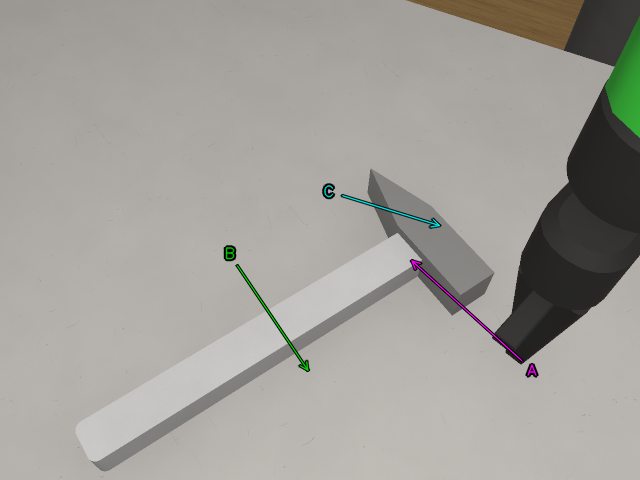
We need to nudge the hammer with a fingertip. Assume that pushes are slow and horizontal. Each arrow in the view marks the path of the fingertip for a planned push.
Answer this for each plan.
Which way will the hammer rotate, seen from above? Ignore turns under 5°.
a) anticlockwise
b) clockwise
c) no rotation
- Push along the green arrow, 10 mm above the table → a
